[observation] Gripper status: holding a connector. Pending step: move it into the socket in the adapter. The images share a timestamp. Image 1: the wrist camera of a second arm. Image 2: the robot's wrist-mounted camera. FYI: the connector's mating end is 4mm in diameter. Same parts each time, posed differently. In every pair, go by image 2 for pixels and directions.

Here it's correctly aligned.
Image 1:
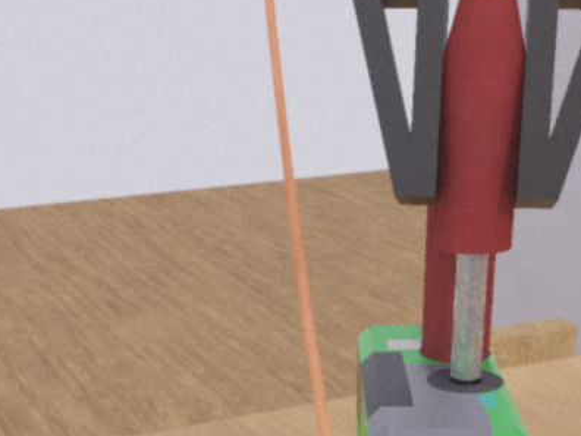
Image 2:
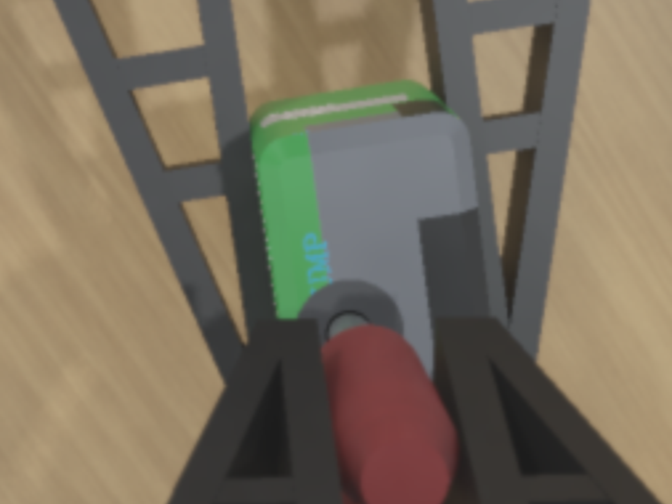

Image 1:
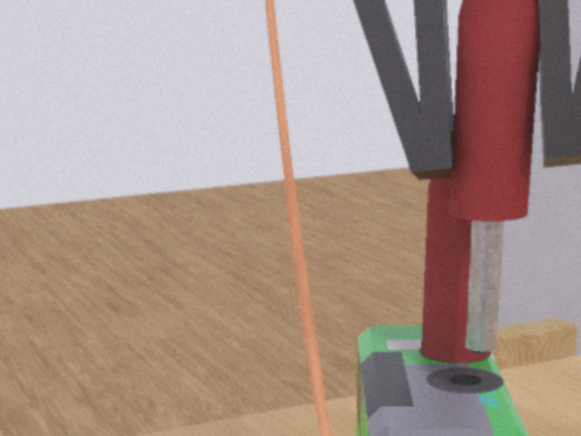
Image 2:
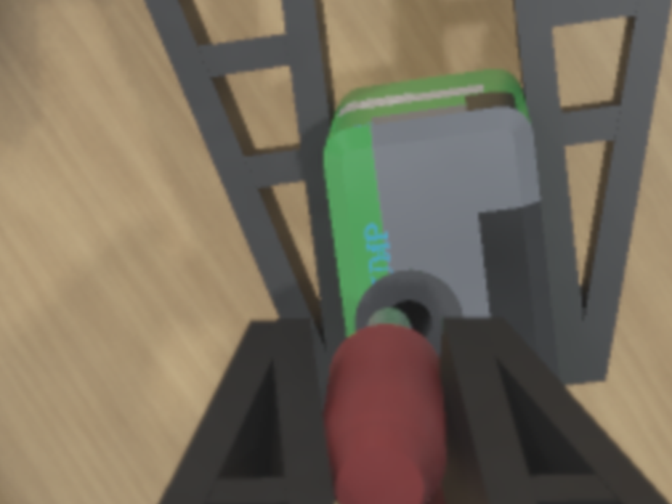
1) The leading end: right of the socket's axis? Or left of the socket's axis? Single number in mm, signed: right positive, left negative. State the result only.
-2
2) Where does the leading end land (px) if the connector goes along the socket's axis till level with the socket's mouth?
(389, 315)

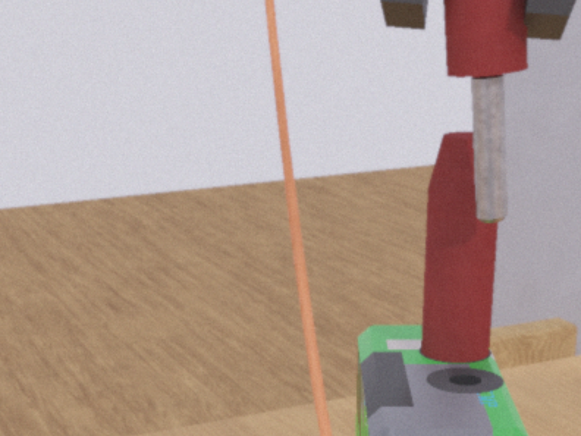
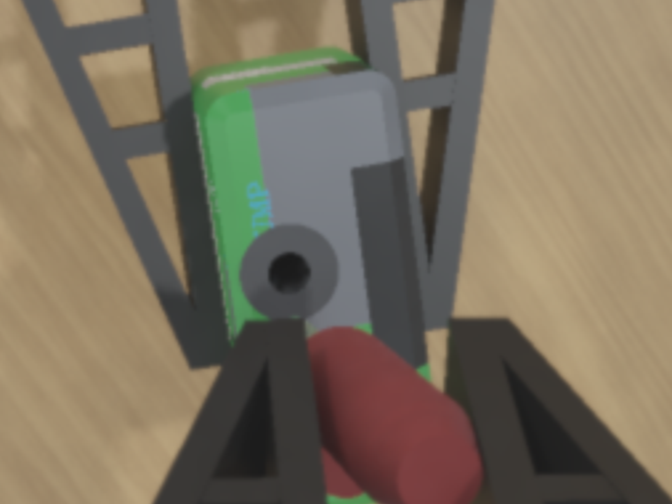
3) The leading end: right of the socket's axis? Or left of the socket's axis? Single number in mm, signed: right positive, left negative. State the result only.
-2
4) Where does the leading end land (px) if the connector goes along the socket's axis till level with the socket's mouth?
(267, 291)

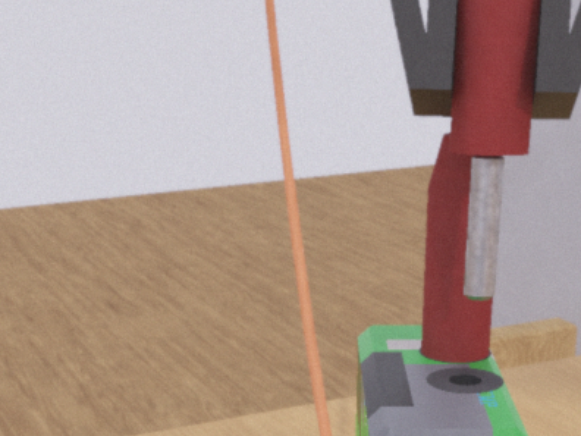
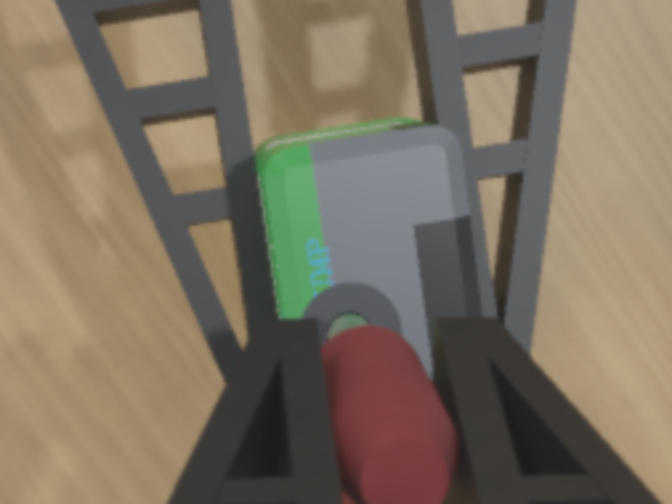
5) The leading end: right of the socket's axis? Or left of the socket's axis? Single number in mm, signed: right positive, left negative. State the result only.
-1
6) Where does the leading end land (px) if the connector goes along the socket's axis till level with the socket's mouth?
(338, 317)
